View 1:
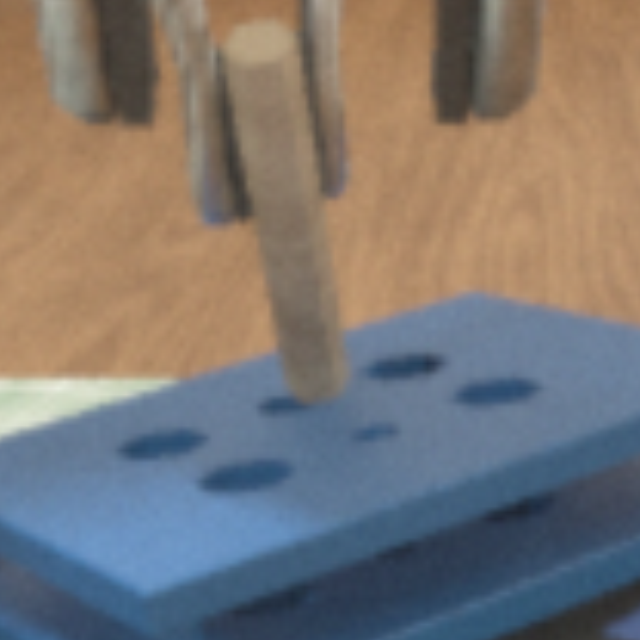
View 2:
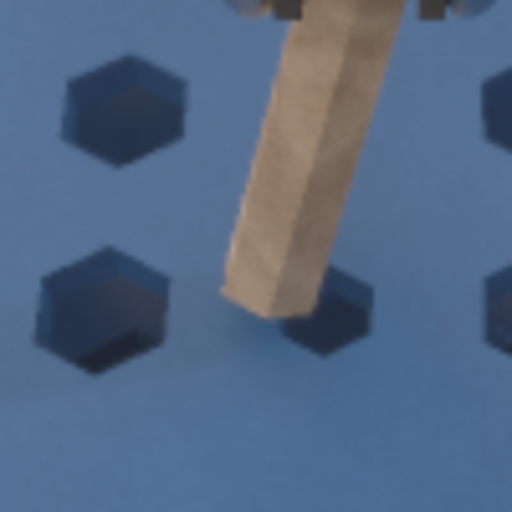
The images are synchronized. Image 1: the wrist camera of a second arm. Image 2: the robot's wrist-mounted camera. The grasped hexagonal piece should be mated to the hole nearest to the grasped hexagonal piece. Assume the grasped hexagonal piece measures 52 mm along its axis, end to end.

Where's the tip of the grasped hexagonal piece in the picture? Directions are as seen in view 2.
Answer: [268, 289]
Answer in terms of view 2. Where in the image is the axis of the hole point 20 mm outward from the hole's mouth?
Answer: [307, 171]
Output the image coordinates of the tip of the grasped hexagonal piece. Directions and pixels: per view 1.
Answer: [317, 380]
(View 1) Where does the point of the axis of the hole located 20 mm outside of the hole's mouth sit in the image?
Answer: [263, 244]
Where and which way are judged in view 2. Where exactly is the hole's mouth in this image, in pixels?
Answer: [325, 310]
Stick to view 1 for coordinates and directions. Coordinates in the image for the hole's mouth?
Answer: [286, 404]
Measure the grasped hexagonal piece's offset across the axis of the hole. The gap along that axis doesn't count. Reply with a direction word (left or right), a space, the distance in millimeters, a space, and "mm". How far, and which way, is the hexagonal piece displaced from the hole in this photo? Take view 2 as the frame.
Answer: left 4.2 mm
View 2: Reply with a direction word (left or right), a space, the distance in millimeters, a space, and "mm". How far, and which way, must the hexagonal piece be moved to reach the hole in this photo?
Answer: right 4.2 mm
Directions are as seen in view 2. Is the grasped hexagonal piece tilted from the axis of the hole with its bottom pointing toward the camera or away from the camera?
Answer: Toward
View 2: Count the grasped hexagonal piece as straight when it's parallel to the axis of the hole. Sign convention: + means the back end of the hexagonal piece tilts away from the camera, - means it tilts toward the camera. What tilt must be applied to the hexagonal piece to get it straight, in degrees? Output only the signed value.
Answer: -23.4
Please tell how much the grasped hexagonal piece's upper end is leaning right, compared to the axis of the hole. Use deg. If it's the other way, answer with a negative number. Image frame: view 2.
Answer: +21.0
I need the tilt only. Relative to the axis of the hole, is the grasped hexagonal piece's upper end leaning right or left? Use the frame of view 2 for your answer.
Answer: Right
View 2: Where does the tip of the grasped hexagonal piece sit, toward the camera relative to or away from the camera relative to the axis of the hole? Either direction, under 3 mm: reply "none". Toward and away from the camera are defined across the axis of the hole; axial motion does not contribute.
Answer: none
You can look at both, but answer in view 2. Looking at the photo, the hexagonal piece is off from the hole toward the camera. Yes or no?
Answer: No
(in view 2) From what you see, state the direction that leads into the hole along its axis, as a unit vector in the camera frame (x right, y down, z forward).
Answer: [0.00, 0.49, 0.87]
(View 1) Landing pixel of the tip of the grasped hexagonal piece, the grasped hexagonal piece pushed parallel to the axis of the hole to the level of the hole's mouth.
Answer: [319, 395]
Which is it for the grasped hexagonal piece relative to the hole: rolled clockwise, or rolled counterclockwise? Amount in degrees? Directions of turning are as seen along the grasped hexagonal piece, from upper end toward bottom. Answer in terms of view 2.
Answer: 0.0 deg
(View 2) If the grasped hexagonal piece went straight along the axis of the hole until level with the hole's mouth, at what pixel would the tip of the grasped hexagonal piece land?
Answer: [270, 301]
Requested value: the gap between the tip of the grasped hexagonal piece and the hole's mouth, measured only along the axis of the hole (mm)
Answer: 2.0 mm
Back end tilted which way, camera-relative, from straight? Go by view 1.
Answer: Toward the camera.
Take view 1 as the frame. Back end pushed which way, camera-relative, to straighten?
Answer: Away from the camera.
